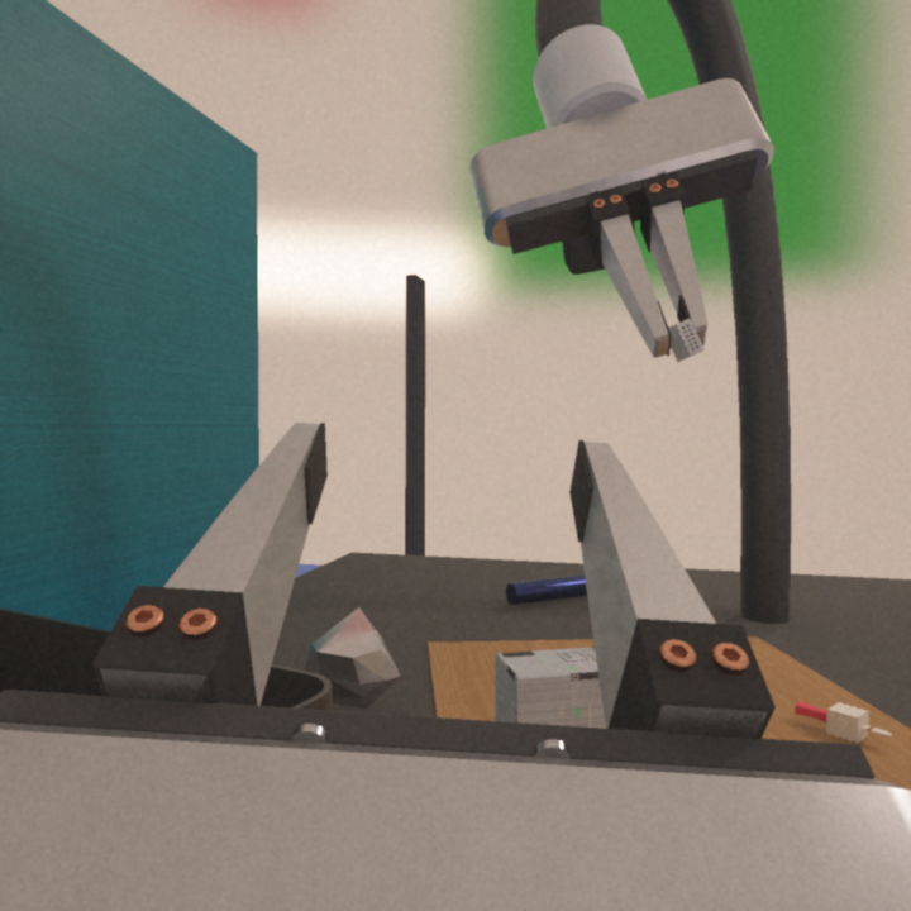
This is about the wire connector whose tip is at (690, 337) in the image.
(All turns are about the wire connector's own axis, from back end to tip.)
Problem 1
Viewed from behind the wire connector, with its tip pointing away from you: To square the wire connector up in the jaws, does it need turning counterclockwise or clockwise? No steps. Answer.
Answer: Counterclockwise
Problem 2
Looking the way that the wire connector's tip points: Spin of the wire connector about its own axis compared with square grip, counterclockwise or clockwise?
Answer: Clockwise
